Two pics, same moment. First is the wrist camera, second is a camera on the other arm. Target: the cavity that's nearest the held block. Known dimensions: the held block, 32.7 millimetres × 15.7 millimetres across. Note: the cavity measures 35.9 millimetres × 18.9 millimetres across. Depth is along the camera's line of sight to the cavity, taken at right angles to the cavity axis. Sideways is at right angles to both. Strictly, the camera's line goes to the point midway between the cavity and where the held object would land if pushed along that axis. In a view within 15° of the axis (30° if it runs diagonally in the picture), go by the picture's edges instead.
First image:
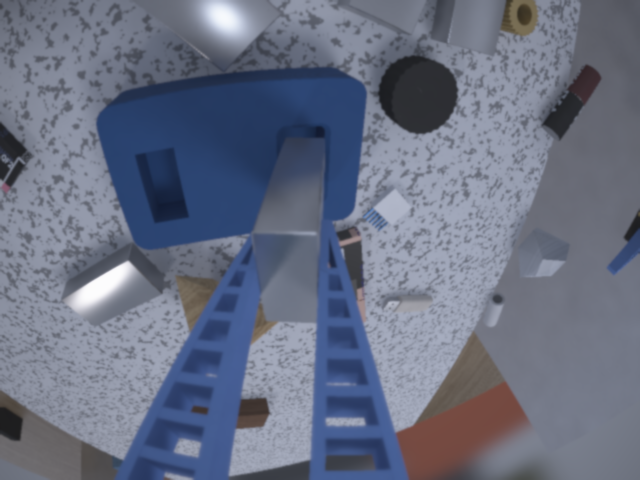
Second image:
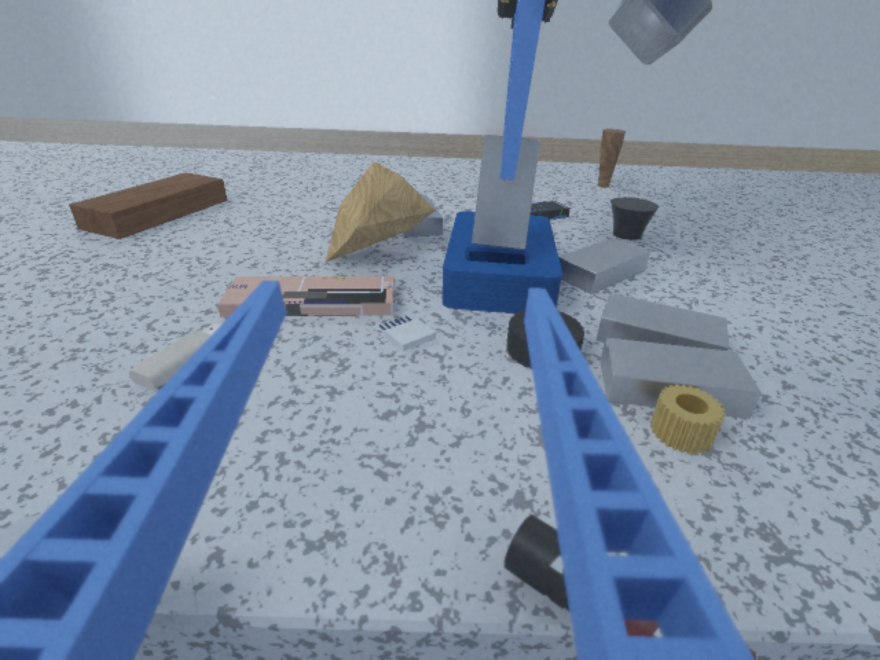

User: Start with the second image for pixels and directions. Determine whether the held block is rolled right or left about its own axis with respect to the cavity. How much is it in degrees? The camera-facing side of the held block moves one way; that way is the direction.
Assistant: right, 1 degree
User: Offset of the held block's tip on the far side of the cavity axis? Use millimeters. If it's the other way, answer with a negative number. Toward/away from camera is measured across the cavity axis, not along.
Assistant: 1
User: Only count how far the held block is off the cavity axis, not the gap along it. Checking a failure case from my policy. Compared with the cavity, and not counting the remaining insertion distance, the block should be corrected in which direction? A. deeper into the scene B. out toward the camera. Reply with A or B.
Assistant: B
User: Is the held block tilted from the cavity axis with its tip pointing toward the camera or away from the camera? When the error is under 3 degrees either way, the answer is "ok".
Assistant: toward
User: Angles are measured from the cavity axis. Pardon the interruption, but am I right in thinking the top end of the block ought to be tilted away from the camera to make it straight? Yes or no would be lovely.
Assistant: No
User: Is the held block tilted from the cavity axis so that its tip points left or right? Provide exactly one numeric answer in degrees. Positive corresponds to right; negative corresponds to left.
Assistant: -2
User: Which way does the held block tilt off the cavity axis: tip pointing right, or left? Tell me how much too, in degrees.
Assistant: left, 2 degrees
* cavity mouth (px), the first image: (303, 167)
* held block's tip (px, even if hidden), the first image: (305, 174)
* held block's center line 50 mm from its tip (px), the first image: (293, 251)
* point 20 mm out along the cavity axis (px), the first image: (315, 191)
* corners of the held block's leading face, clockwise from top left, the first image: (286, 138), (324, 138), (322, 207), (288, 206)
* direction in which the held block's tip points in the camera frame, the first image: [0.02, -0.61, 0.79]
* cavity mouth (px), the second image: (496, 255)
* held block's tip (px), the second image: (497, 245)
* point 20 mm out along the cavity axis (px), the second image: (499, 224)
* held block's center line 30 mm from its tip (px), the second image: (504, 196)
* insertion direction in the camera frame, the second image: [-0.03, 0.86, 0.51]
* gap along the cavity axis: 6 mm
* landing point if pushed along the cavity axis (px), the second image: (497, 254)
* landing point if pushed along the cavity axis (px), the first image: (301, 167)
